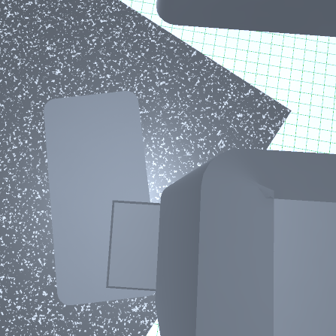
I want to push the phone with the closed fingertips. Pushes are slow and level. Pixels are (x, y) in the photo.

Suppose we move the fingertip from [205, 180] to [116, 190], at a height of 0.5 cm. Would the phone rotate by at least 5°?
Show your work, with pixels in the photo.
In the photo, it goes mostly left.
The center of mass is at [100, 193].
The push's line passes through the center of mass.
Pushing left, through the center of mass, slides it with almost no turn.
Answer: No.
